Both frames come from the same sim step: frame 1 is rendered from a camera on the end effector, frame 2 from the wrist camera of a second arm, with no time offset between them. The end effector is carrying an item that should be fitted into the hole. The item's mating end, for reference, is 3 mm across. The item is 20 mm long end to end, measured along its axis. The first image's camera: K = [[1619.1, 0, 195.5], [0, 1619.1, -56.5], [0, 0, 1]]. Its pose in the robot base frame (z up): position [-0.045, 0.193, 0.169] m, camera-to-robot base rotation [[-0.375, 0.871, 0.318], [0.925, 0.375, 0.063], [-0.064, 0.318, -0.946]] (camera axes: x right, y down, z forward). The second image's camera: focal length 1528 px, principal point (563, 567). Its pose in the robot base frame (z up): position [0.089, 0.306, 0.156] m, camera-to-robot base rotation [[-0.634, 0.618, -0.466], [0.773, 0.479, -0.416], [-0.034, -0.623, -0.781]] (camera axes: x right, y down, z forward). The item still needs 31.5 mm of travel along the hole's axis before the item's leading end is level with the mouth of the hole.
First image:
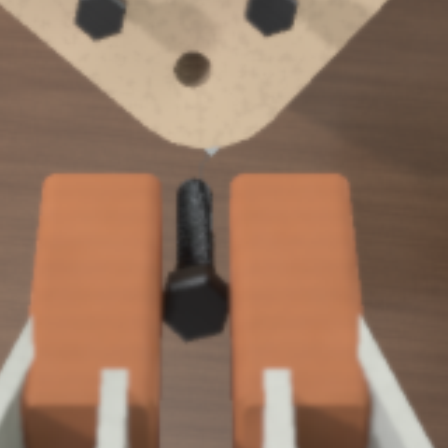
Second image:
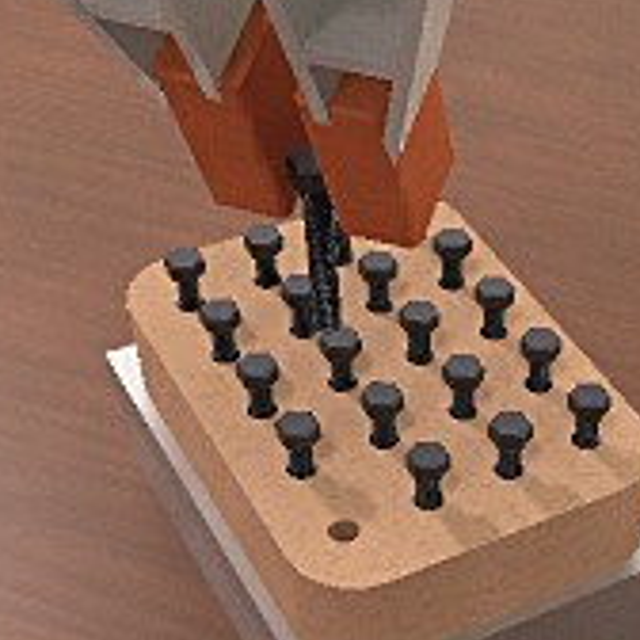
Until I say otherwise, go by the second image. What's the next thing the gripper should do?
It's lined up and straight, so push it straight in.
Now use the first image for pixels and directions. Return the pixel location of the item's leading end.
(194, 194)
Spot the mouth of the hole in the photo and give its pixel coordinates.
(193, 69)
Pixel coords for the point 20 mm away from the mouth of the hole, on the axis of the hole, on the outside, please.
(193, 141)
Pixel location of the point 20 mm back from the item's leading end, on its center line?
(195, 310)
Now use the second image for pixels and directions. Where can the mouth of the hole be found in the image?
(344, 531)
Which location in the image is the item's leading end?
(327, 324)
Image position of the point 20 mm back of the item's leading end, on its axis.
(313, 159)
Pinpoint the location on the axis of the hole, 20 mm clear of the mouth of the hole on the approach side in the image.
(334, 406)
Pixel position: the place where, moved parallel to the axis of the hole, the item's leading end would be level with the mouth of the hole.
(343, 532)
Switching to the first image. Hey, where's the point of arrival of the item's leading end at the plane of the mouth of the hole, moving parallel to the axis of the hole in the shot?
(193, 71)
